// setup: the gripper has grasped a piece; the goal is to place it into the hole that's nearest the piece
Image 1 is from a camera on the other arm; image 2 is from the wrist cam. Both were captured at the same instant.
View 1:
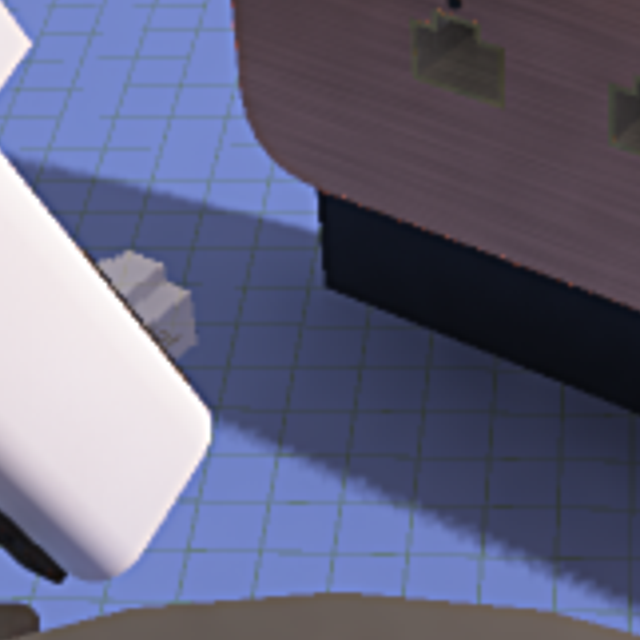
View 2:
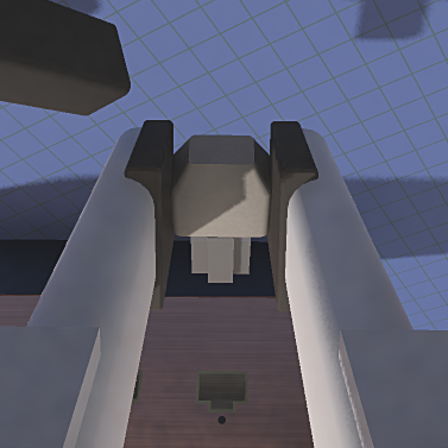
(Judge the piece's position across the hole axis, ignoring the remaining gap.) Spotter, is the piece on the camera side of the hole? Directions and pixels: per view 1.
Yes
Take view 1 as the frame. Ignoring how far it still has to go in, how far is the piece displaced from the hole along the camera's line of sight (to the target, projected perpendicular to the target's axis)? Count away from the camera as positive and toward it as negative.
-1 mm
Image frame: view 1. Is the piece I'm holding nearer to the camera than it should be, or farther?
It's nearer than it should be.
